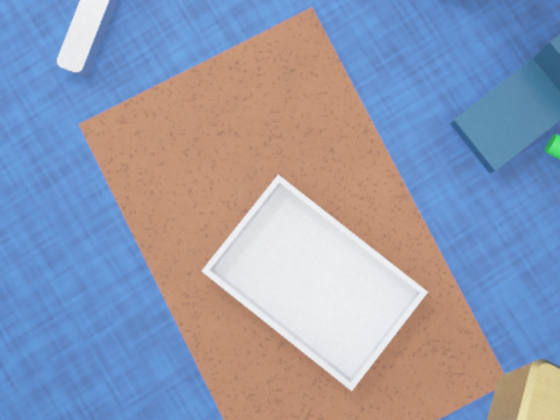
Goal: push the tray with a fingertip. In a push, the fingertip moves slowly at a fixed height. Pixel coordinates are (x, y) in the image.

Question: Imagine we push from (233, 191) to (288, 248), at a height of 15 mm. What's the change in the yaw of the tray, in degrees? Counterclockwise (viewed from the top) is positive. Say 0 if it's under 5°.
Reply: 0
